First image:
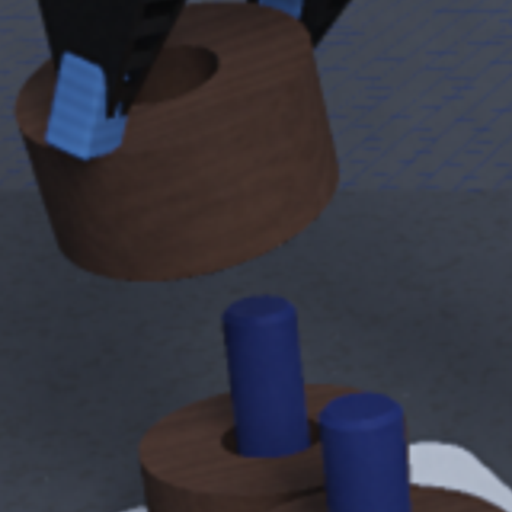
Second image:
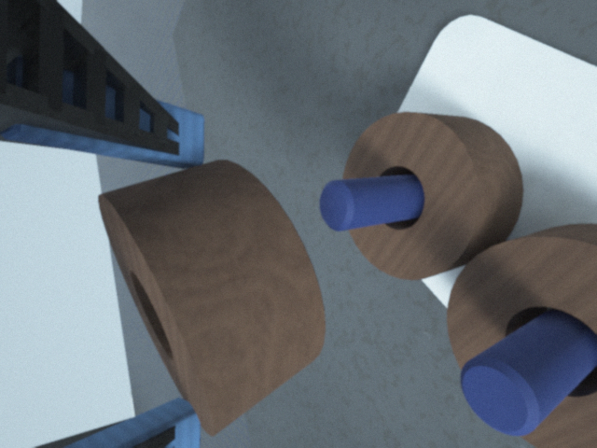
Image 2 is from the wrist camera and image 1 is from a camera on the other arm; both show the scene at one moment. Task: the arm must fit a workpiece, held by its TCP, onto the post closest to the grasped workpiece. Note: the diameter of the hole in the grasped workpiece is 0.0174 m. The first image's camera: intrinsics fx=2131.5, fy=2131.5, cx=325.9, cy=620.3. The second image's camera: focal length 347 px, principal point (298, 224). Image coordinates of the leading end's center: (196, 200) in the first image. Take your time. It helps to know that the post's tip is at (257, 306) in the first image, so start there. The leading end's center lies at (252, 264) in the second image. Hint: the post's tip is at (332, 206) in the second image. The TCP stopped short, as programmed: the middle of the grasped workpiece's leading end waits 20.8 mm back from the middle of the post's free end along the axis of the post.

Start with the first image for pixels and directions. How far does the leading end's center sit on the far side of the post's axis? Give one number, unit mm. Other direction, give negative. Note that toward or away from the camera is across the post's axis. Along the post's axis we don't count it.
-7.2
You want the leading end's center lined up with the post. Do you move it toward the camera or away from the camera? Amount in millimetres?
7.2 mm away
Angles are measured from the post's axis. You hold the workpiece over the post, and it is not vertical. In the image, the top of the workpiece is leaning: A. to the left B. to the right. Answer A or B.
A
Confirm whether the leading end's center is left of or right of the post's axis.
Left
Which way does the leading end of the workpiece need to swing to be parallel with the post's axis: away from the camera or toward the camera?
Toward
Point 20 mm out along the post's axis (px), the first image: (244, 185)
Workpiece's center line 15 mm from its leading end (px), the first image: (172, 113)
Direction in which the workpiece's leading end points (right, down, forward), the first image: [0.20, 0.74, 0.65]
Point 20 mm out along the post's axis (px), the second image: (256, 215)
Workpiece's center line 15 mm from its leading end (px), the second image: (185, 298)
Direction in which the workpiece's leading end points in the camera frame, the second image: [0.77, -0.36, 0.53]
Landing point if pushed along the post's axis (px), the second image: (329, 248)
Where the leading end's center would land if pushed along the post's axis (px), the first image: (212, 327)
